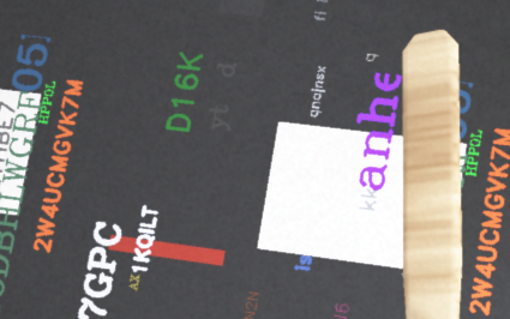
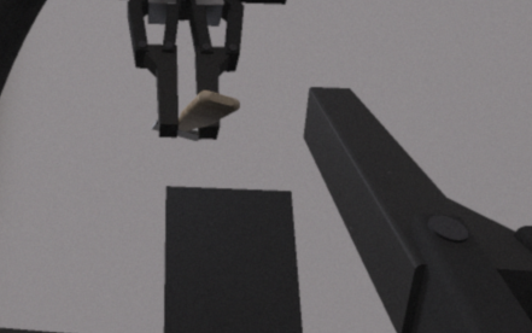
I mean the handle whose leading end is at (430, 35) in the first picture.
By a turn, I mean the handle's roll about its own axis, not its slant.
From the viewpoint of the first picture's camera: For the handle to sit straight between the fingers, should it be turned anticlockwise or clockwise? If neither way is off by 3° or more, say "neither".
clockwise

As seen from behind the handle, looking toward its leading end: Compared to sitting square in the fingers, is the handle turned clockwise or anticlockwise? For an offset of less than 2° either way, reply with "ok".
anticlockwise

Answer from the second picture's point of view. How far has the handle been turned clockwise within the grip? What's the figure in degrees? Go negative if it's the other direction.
+12
